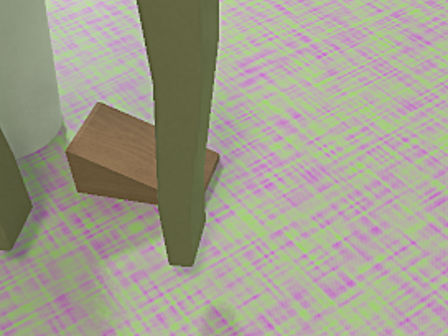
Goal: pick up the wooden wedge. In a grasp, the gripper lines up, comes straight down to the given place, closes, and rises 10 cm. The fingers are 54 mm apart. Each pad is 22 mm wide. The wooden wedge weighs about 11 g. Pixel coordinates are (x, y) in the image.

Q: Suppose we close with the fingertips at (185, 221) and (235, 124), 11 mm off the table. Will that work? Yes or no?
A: No
